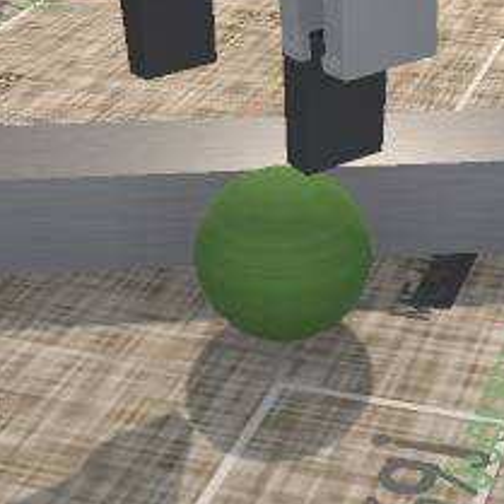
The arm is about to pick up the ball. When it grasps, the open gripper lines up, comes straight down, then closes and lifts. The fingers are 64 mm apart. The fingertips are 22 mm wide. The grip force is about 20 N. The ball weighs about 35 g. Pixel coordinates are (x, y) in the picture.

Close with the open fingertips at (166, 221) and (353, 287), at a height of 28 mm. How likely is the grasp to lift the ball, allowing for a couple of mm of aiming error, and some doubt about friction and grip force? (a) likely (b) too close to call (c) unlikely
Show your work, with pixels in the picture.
Way in: clear.
The fingers overlap it by 20 mm from their tips.
Width at the pads: 46 mm
Once gripped, the pads press on it about 10° from head-on.
Weight: about 35 g
Center of mass: (283, 253), 9 mm horizontally from the middle of where it's gripped
The pads can hold that.
Answer: a
